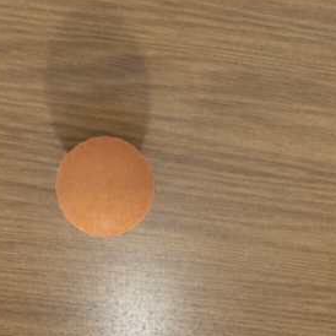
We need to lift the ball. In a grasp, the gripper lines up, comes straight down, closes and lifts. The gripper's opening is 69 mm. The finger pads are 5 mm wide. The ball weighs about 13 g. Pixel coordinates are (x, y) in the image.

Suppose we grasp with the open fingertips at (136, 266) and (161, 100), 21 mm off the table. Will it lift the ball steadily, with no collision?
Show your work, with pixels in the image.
Way in: clear.
The fingers overlap it by 9 mm from their tips.
They only catch its edge, so the first finger pushes it aside.
Answer: No
